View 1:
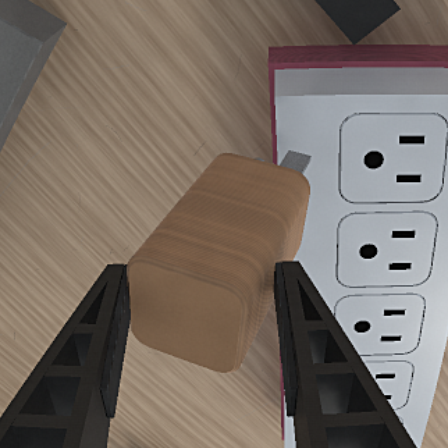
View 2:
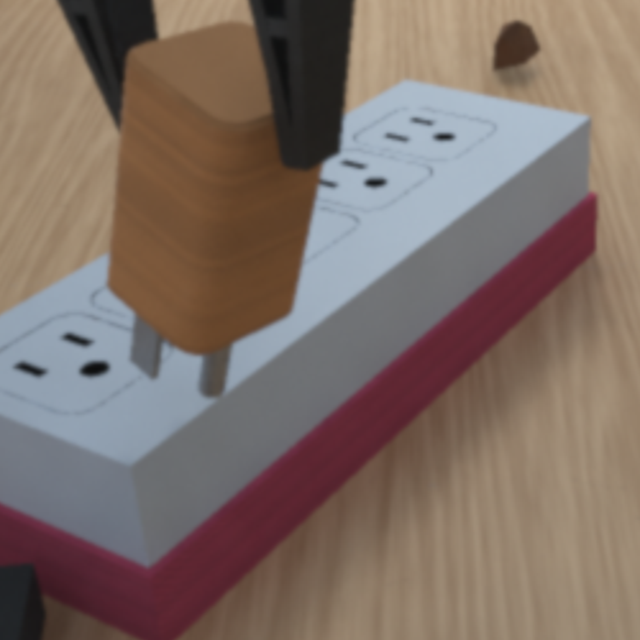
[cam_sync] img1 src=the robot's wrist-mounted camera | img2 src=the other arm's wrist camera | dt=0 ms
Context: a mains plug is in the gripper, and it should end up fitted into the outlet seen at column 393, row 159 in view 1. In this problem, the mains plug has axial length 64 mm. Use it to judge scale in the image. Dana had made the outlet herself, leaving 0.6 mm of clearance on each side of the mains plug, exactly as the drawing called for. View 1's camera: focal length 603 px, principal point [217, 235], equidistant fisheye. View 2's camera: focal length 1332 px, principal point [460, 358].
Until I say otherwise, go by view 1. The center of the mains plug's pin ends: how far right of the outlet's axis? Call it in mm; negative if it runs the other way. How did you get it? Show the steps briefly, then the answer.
Tip at [279, 169], outlet at [393, 159]
Gap along the axis ≈ 9.0 mm
Pushed straight in, it lands at [279, 155]
Its miss has a component of 111.6 px left
Scale that way ≈ 3.42 px/mm
Offset = 111.6 / 3.42 = 32.6 mm
So: -32.6
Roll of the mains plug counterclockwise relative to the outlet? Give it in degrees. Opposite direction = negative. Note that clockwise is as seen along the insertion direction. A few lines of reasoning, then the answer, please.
Across its tip, its midline runs from [251, 162] to [307, 177]
Matched to the outlet, that would run from [251, 166] to [308, 173]
So it's rolled about 9° clockwise
So: -9
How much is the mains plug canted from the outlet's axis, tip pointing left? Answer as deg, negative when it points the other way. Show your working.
Tip at [279, 169]
50 mm back along its center line: [209, 279]
If it were straight, that would be at [278, 283]
The difference has a component of 68.3 px left
At about 4.68 px/mm, that's 68.3 / 4.68 = 14.6 mm
Its tail end leans asin(14.6 / 50) = 17° that way, so its tip points right
So: -17
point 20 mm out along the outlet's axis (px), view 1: [405, 194]
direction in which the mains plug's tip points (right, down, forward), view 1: [0.38, -0.55, 0.75]
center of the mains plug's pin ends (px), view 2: [189, 372]
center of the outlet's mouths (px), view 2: [72, 360]
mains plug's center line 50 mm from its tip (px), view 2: [224, 143]
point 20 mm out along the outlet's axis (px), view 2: [54, 272]
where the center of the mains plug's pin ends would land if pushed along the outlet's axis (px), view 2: [195, 413]
